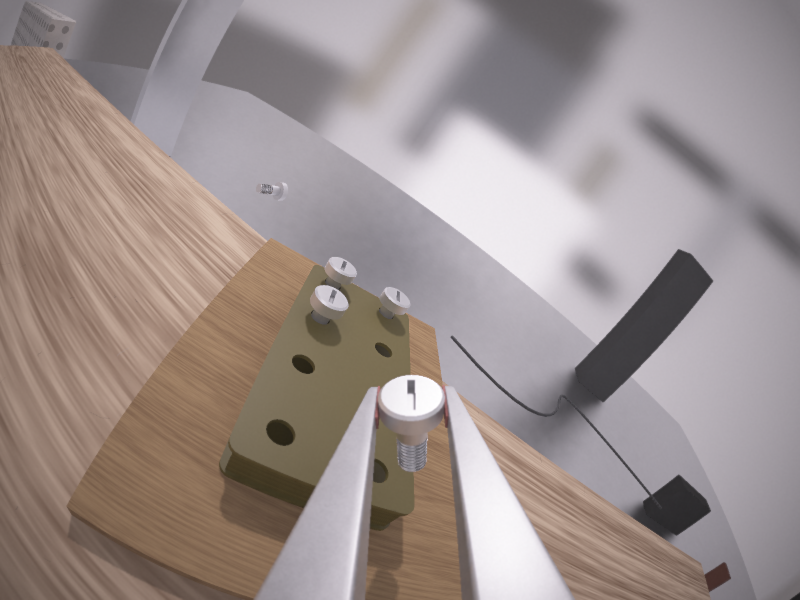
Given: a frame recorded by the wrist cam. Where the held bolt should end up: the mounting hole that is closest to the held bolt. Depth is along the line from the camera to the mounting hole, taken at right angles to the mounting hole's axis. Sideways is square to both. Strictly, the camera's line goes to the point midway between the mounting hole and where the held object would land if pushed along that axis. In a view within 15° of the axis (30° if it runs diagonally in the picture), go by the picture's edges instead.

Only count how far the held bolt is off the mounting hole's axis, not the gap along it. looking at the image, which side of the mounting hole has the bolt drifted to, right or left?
right
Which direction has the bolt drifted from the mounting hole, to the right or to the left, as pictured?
It has drifted to the right.
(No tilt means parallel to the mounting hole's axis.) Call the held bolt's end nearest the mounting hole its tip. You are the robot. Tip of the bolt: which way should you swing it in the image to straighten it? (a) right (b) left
b
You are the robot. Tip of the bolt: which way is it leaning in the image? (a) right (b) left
a
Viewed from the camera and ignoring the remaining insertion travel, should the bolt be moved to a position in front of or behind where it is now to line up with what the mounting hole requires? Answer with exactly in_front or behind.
behind
